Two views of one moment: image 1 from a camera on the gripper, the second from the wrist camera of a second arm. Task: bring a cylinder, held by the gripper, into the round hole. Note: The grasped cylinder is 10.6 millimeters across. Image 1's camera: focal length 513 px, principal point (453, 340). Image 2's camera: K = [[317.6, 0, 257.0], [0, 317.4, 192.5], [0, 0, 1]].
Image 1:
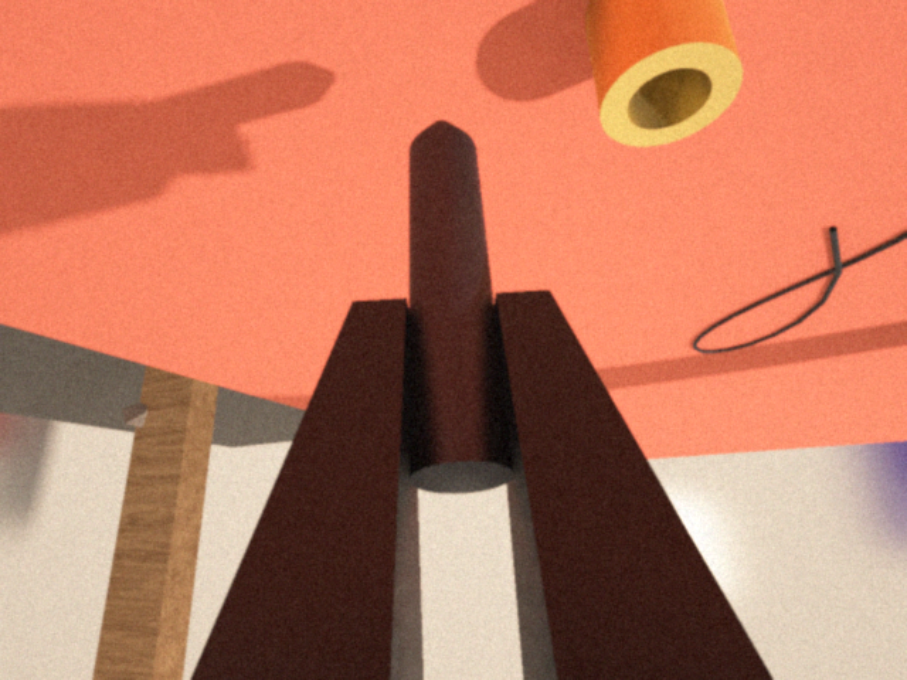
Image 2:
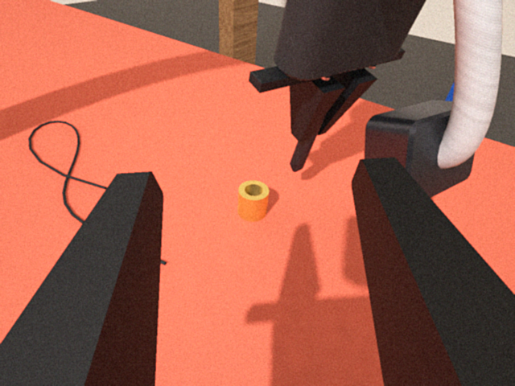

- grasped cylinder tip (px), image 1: (441, 129)
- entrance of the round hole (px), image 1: (668, 100)
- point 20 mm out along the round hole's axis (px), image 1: (692, 206)
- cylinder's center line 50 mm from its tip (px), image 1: (457, 413)
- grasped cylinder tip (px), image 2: (294, 170)
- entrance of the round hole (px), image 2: (253, 189)
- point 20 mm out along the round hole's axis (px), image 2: (255, 166)
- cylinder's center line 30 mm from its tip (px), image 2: (306, 141)
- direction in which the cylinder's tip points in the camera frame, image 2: [-0.17, 0.60, 0.78]
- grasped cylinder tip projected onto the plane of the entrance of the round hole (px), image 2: (293, 173)
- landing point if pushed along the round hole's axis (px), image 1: (440, 115)

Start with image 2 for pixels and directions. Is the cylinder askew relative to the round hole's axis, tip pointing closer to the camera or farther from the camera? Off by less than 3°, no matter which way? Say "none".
farther

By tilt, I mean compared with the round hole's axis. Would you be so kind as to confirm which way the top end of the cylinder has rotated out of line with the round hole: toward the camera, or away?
Toward

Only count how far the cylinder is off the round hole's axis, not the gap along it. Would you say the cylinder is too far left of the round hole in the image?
No

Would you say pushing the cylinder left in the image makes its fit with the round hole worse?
No

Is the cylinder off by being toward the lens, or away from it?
Away from the lens, 25 mm.

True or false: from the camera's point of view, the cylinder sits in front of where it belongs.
False

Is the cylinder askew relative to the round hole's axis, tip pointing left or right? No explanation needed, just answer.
left

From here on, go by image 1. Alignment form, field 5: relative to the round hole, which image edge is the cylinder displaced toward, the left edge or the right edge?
Left edge

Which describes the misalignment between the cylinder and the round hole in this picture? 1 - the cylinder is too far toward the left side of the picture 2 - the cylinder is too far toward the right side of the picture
1

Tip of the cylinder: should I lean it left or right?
Right.
